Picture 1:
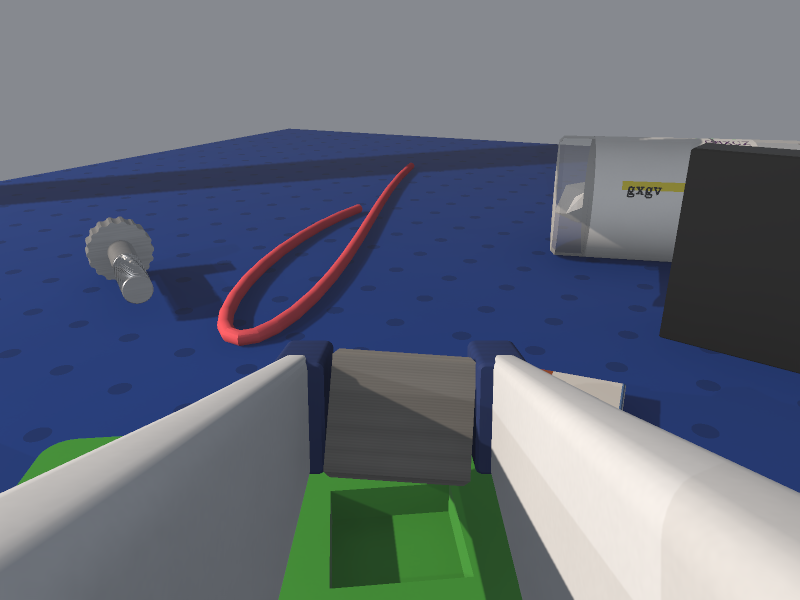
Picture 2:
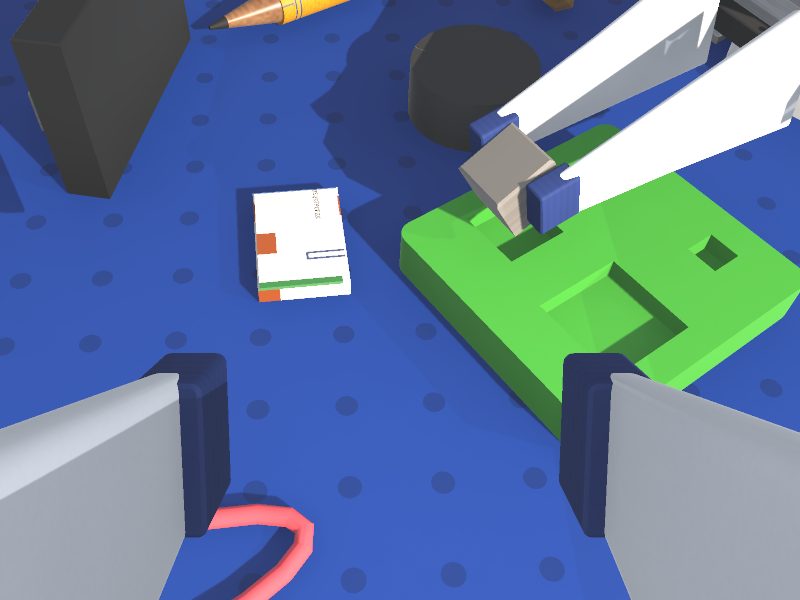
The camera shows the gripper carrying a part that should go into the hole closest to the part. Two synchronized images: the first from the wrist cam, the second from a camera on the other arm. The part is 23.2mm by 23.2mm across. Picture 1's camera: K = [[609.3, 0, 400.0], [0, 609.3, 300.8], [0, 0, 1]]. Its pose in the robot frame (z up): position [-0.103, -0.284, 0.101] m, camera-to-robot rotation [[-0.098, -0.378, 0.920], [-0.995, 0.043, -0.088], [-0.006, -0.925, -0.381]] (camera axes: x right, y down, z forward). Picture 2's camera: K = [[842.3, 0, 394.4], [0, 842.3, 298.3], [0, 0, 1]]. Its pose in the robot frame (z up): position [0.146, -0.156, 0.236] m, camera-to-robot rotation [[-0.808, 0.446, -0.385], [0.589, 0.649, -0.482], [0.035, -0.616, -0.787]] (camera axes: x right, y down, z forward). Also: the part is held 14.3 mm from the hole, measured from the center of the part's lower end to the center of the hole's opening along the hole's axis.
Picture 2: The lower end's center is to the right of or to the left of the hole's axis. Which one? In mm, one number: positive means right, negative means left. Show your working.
Lower end at (523, 195), hole at (514, 225)
Gap along the axis ≈ 14.3 mm
Pushed straight in, it lands at (516, 224)
Its miss has a component of 1.6 px right
Scale that way ≈ 2.84 px/mm
Offset = 1.6 / 2.84 = 0.6 mm
Answer: 0.6

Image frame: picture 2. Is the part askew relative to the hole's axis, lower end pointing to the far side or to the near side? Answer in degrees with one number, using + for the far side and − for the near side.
18

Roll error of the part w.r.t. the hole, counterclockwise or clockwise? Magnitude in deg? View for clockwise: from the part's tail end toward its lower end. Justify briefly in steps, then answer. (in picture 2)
Across its lower end, its midline runs from (498, 215) to (547, 174)
Matched to the hole, that would run from (500, 217) to (545, 173)
So it's rolled about 6° clockwise
Answer: clockwise, 6 degrees

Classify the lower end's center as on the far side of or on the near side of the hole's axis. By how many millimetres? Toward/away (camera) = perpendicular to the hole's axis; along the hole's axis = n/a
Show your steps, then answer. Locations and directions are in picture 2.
Picture 2: lower end at (523, 195), hole at (514, 225)
Picture 1: lower end at (395, 470), hole at (395, 530)
Let g be the gap along the axis, d the offset away from picture 2's camera, and s the offset to the right in picture 2
s ≈ 0.6 mm
In picture 2 it looks 10.4 mm out along the axis: 0.7 g + 0.72 d = 10.4
In picture 1 it looks 9.8 mm out along the axis: 0.73 g - 0.48 d - 0.48 s = 9.8
Solving: g = 14.2 mm, d = 0.6 mm
Answer: far side, 0.6 mm
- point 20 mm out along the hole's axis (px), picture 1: (394, 440)
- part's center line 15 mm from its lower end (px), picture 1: (401, 384)
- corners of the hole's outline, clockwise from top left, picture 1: (330, 491), (449, 482), (473, 576), (329, 588)
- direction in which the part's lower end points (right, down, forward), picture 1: [-0.07, 0.99, -0.11]
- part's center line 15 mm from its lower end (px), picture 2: (509, 172)
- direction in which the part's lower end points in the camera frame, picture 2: [0.42, 0.41, 0.81]
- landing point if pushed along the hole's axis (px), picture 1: (396, 533)
